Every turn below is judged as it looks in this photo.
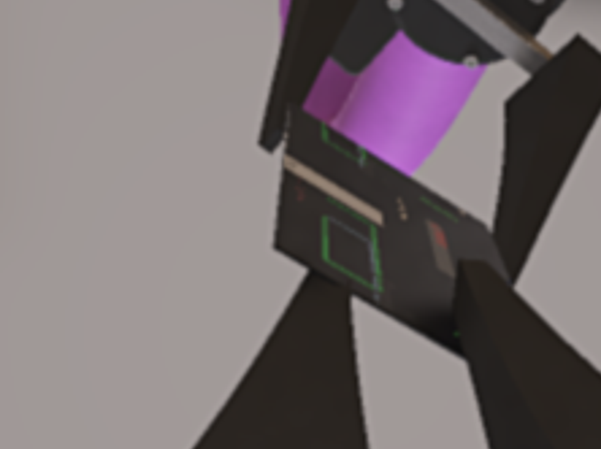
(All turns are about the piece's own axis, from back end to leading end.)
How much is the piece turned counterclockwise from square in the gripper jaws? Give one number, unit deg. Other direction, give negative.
-28.2
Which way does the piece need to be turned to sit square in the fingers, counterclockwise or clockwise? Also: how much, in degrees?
counterclockwise, 28.2°
